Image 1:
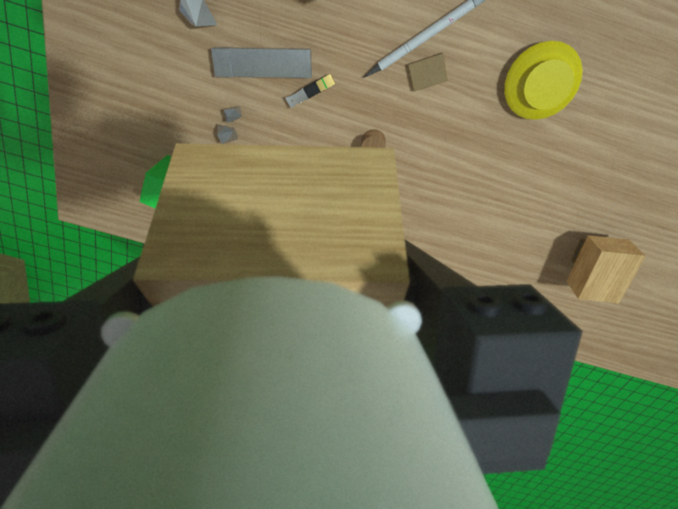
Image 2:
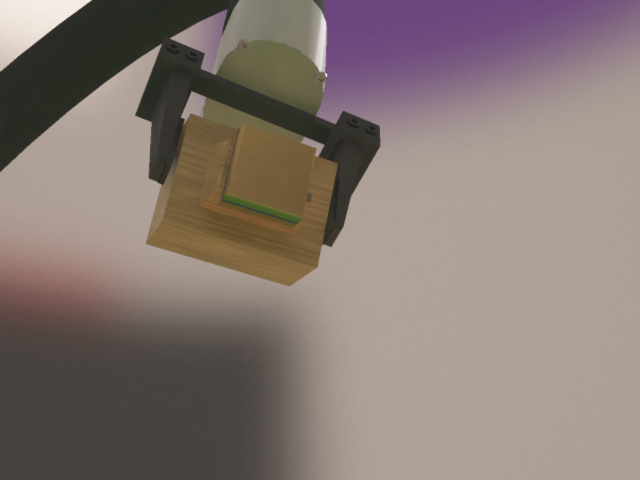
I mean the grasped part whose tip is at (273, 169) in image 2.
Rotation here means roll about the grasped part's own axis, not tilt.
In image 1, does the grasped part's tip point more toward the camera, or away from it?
Away

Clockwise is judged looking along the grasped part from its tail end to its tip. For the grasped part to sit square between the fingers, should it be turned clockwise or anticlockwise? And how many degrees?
Anticlockwise, 4.0 deg

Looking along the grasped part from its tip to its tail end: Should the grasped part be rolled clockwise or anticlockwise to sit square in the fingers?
Clockwise

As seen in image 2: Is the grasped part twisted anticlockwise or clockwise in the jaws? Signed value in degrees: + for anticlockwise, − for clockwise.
4.0

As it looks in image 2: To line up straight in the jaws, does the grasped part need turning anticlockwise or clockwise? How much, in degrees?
Clockwise, 4.0 deg
